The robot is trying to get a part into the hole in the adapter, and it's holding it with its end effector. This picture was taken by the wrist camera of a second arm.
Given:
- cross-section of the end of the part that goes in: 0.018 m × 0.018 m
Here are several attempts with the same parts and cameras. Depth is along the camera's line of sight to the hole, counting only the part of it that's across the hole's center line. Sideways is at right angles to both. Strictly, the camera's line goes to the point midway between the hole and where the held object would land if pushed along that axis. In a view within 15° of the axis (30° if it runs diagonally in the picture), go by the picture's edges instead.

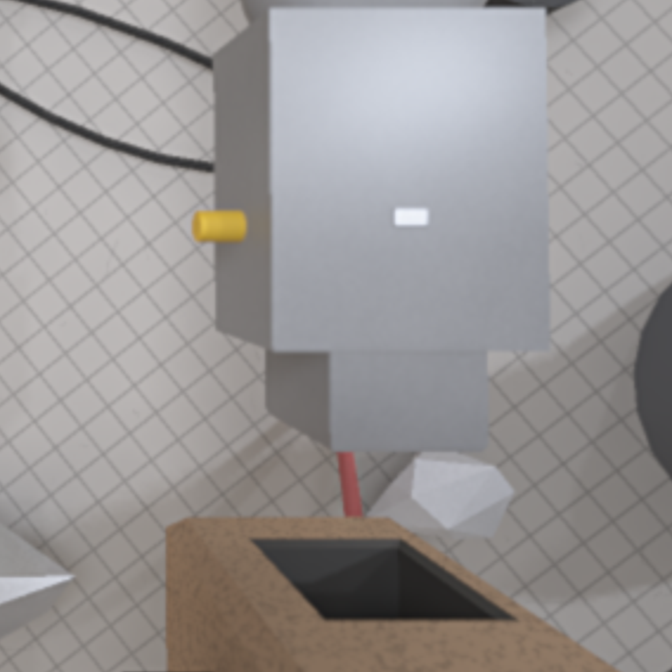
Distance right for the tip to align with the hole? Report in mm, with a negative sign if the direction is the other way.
0.0

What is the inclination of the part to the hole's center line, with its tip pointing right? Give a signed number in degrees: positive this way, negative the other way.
0

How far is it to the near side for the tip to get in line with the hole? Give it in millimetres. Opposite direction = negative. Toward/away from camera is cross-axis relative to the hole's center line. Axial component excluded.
0.0
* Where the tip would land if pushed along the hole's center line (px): [367, 574]

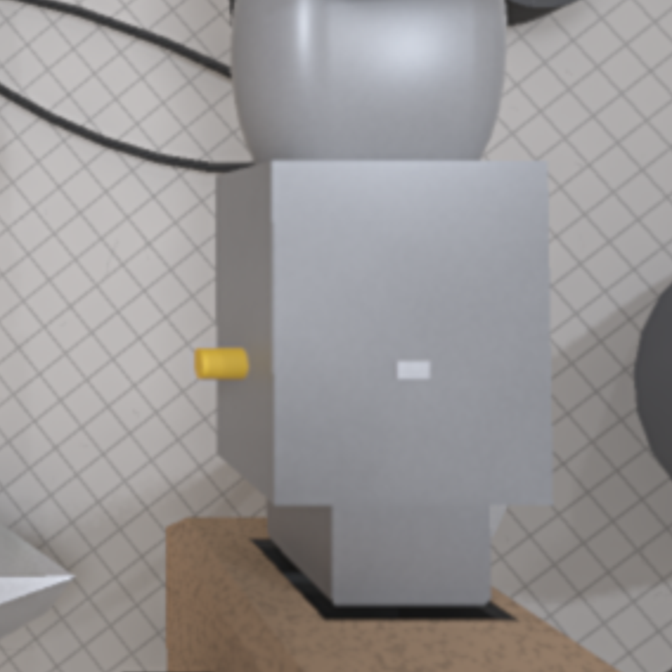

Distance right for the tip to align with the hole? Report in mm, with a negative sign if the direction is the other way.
-0.1

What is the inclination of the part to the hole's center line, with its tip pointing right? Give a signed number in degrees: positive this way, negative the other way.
0

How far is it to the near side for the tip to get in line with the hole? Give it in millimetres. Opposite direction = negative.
0.3
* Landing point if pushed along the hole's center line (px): [367, 573]
